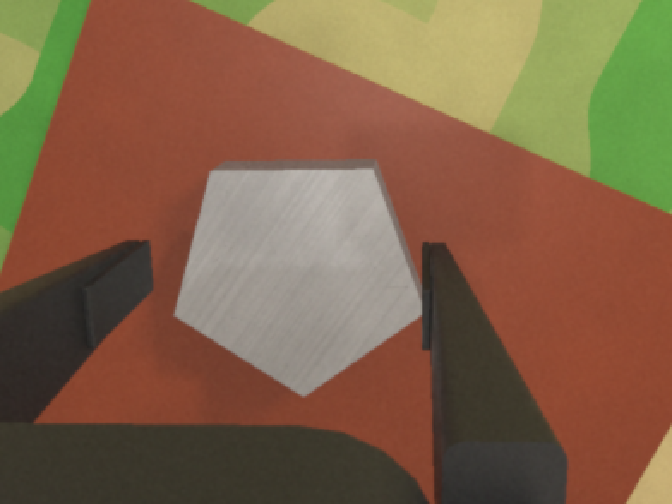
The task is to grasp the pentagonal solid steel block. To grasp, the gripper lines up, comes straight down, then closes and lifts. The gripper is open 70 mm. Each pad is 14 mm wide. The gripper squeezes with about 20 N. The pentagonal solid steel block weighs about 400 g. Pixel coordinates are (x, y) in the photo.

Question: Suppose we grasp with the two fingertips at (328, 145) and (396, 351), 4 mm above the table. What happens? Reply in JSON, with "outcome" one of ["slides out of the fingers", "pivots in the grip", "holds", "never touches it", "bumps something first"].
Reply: {"outcome": "holds"}
